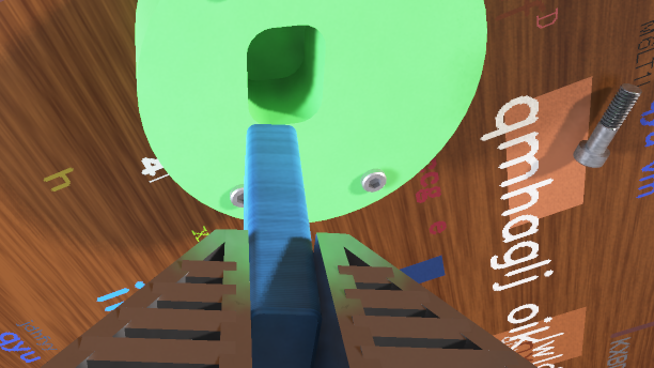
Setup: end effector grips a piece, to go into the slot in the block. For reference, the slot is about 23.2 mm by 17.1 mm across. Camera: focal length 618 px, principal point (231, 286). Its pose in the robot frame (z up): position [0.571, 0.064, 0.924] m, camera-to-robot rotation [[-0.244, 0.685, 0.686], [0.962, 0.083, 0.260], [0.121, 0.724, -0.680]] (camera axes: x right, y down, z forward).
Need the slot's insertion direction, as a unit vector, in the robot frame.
[0.00, 0.00, -1.00]
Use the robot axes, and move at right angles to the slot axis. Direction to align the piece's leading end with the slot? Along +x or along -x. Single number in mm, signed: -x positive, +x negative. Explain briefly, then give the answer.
Move right ≈ 8.3 mm, along [-0.54, 0.84, 0.00]
Move farther from the camera ≈ 0.6 mm, along [0.84, 0.54, 0.00]
x: 8.3 × -0.54 + 0.6 × 0.84 = -4.0 mm
Answer: 4.0
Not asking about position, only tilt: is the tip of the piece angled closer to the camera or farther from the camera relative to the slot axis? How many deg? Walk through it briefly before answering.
If it were straight, the piece would be seen about 37° from end-on
It's seen about 29° from end-on
Its tail end leans 37 - 29 = 8° closer to the camera, so its tip points farther from the camera
Answer: Farther, 8°
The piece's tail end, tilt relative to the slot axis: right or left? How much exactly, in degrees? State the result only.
Left, 5°
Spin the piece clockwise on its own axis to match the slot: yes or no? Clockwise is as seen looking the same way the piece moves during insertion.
No
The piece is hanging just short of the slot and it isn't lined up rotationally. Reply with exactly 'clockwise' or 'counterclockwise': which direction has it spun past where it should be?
clockwise
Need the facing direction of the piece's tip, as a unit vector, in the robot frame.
[0.07, 0.16, -0.98]
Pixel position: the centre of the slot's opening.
(285, 78)
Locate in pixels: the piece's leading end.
(269, 160)
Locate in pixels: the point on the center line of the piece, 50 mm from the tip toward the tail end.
(280, 348)
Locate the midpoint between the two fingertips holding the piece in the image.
(277, 280)
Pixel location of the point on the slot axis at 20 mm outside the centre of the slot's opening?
(303, 128)
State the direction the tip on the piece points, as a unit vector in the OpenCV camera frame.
[0.02, -0.65, 0.76]
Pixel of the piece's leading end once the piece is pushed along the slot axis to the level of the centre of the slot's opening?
(249, 89)
